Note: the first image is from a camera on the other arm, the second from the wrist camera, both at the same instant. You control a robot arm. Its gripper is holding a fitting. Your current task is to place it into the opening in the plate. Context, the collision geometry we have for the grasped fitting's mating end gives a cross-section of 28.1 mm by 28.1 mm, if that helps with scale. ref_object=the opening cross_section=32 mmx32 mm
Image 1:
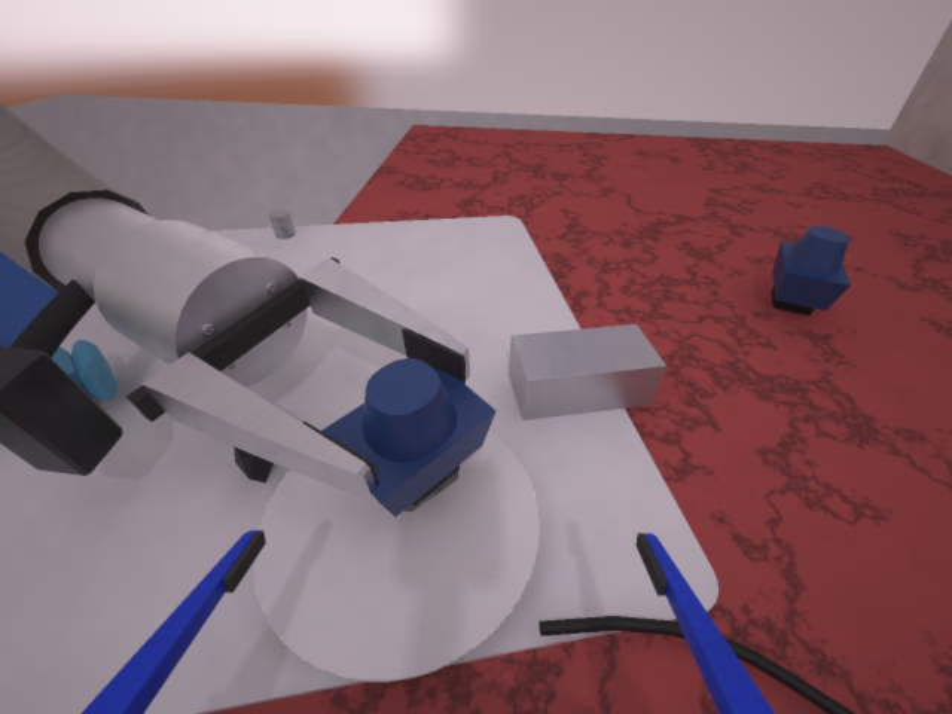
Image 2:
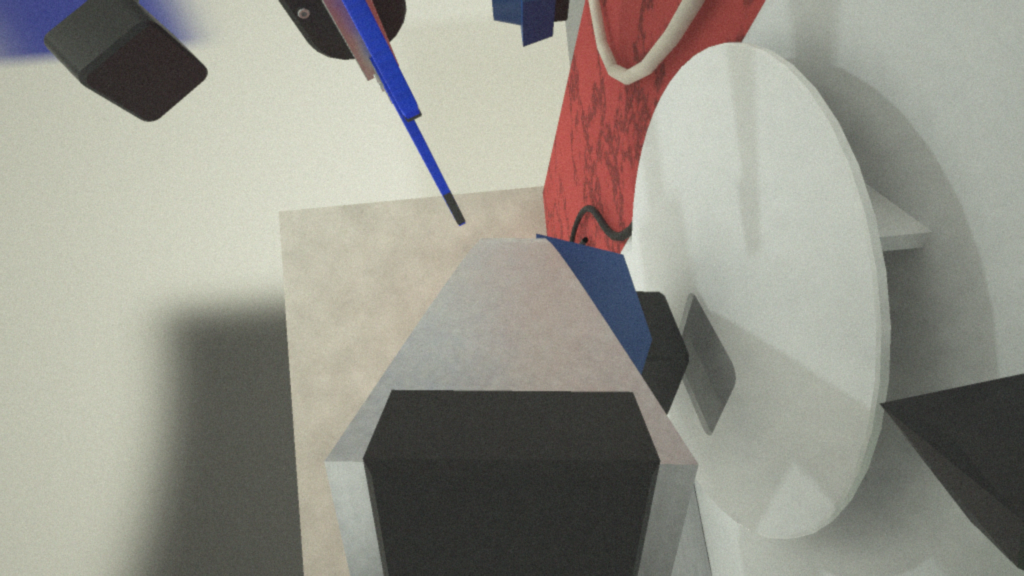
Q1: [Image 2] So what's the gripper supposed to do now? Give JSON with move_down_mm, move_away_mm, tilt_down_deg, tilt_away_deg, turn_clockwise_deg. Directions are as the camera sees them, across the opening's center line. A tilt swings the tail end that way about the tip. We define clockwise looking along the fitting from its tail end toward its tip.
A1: {"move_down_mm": 3.7, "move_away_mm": -2.6, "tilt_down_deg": 6, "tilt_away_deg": 1, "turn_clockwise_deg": 3}
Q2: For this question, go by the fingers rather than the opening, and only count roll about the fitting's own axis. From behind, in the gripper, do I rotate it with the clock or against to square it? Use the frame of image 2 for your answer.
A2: against
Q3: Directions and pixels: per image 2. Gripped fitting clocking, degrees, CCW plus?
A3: -15°
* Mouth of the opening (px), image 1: (416, 473)
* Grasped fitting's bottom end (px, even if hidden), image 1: (420, 468)
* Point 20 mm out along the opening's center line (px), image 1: (413, 447)
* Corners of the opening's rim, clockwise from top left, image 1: (371, 469), (424, 436), (462, 476), (406, 515)
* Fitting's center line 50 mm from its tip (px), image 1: (406, 404)
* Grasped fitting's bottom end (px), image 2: (664, 353)
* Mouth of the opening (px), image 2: (699, 363)
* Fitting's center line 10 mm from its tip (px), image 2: (631, 353)
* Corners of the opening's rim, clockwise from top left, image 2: (690, 286), (739, 375), (708, 441), (671, 354)
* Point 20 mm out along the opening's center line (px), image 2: (631, 369)
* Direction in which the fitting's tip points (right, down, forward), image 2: [1.00, 0.01, 0.00]
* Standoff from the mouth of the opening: 8.7 mm
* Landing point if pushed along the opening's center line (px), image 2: (693, 351)
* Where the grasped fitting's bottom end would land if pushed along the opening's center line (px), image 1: (421, 479)
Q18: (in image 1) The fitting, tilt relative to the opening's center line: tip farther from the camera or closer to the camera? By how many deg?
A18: Farther, 6°
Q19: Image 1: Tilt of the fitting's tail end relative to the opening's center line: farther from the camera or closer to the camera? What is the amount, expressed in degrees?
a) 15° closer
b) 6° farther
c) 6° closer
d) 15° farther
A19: c
